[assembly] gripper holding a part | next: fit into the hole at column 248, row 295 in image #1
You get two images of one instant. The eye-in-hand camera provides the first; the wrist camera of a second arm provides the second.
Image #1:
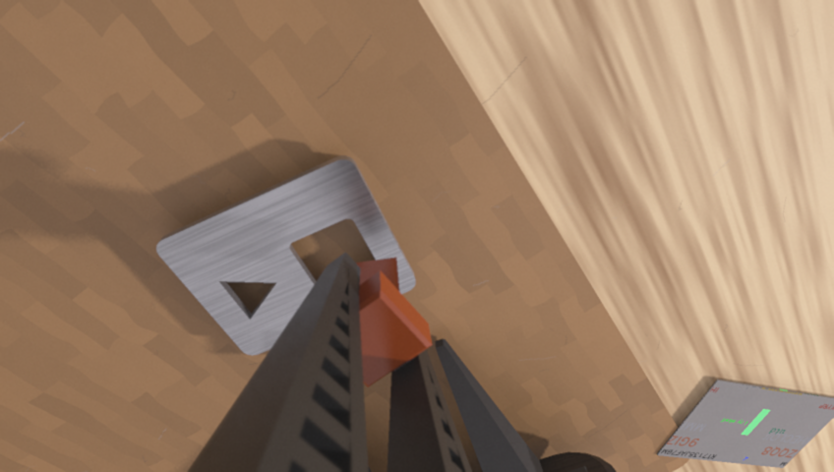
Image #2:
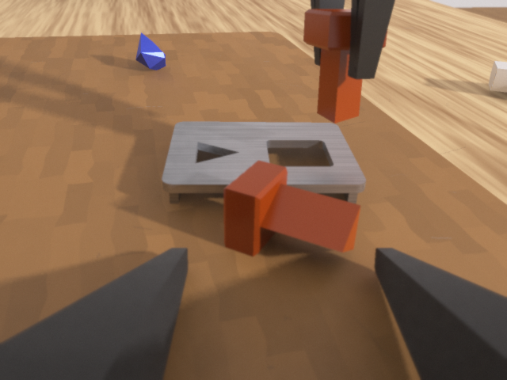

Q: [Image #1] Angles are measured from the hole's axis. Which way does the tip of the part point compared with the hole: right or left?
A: Right
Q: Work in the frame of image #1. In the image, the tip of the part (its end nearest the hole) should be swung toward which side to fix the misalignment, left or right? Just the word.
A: left
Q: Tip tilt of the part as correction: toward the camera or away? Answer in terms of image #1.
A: As correction, the tip should be tilted 5.7° toward the camera.
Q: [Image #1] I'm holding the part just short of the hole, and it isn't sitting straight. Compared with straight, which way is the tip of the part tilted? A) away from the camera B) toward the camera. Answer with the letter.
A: A
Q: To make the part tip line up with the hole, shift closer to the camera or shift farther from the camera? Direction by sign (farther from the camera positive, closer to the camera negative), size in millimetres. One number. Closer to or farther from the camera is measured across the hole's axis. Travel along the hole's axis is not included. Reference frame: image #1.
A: 22.2
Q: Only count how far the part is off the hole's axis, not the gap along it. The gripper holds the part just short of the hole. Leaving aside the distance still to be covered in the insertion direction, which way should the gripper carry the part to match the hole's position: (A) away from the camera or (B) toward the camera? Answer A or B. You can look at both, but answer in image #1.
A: A
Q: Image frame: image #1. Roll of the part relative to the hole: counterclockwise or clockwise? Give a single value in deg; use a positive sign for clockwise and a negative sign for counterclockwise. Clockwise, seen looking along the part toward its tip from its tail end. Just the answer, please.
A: -13.5
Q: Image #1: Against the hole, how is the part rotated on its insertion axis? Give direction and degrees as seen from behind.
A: Anticlockwise 13.5°
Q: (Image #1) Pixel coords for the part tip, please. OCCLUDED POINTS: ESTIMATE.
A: [374, 273]
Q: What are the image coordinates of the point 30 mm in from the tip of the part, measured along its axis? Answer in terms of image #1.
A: [373, 332]
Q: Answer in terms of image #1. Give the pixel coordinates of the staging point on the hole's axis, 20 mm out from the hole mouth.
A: [237, 336]
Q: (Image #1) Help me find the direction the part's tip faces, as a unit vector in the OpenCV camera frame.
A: [-0.07, -0.41, 0.91]
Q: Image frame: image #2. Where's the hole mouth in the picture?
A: [210, 152]
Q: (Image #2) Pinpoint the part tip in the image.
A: [336, 117]
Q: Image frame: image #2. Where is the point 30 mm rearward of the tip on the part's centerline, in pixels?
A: [344, 25]
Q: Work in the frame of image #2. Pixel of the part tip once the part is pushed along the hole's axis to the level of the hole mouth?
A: [332, 155]
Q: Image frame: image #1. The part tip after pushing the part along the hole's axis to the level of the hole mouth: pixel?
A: [371, 247]
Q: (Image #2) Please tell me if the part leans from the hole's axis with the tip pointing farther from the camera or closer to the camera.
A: closer
